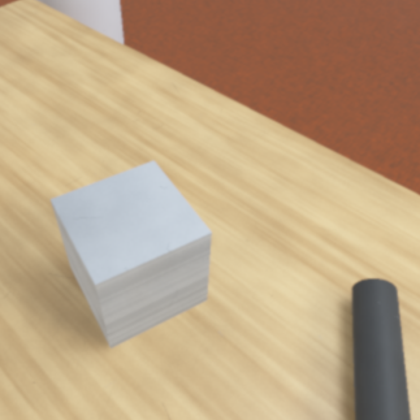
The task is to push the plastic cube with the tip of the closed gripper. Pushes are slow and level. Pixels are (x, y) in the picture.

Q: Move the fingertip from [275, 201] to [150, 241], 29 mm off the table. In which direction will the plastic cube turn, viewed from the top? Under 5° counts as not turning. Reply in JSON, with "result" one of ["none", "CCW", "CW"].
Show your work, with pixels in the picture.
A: In the picture, it goes mostly left.
The center of mass is at [132, 252]. Projected to the push's height, it's at [132, 246].
The push's line passes through the center of mass.
Pushing left, through the center of mass, slides it with almost no turn.
Answer: {"result": "none"}
